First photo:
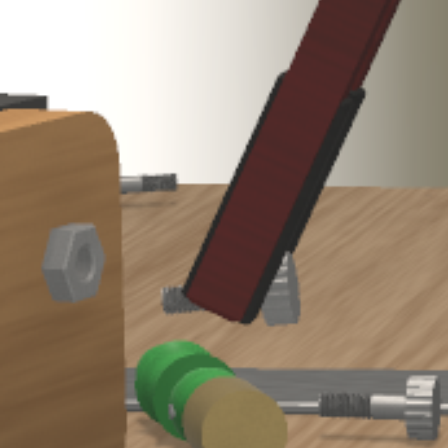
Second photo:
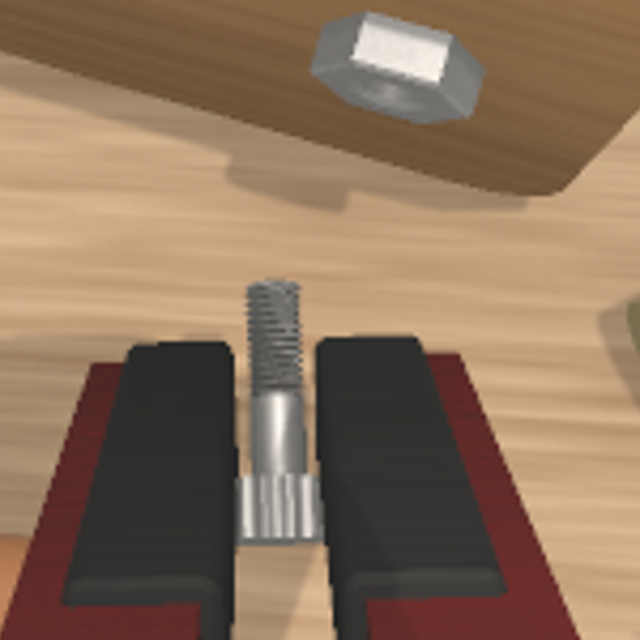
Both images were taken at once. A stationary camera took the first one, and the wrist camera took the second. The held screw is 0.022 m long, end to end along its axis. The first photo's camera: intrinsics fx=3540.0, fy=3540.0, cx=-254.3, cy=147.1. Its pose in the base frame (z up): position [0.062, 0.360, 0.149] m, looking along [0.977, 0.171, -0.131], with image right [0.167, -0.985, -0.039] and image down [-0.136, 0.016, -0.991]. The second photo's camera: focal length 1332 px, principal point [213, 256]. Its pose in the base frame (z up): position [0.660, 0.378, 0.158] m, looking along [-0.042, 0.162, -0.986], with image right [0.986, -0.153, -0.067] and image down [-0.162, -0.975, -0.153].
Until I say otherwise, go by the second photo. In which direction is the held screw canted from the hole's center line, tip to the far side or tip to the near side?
Far side
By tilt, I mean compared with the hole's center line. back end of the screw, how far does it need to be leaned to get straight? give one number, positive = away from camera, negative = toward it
+8°
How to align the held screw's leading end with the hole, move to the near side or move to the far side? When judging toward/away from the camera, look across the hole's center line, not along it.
Near side
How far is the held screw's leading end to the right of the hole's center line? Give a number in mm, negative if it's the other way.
-4.9
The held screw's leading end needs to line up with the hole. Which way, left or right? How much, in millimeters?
Right, 4.9 mm
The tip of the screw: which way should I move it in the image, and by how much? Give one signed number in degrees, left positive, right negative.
-19°
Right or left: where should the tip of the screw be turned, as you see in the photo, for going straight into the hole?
right
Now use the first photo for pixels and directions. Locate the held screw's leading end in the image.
[164, 301]
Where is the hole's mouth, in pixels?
[85, 263]
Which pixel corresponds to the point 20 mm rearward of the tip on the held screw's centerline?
[280, 289]
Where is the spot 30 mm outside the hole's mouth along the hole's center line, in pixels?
[239, 274]
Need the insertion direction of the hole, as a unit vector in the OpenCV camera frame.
[-0.81, -0.05, 0.58]
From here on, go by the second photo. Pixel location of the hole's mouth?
[389, 96]
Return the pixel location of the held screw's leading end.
[272, 286]
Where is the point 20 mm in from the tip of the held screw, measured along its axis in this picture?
[280, 515]
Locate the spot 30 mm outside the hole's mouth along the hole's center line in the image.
[288, 429]
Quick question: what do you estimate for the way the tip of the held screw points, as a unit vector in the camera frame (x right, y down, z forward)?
[-0.02, -0.96, 0.27]
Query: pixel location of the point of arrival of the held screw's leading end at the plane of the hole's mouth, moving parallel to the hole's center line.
[331, 94]
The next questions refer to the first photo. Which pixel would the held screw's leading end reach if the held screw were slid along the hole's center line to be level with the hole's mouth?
[71, 293]
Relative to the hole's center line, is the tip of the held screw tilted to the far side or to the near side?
Near side
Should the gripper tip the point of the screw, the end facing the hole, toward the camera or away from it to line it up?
Away from it
